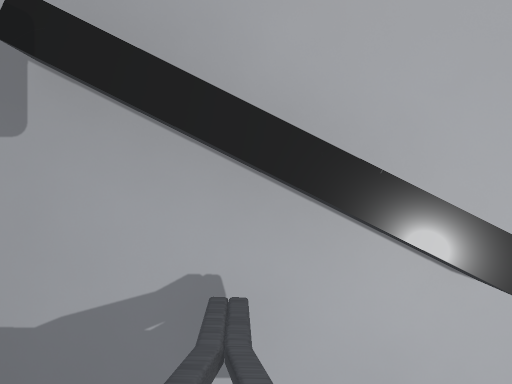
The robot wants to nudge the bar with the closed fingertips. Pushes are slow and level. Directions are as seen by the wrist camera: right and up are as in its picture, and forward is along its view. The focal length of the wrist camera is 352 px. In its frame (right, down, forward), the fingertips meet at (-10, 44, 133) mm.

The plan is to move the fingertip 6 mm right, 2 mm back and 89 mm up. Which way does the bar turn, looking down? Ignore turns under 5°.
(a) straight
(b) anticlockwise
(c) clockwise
c
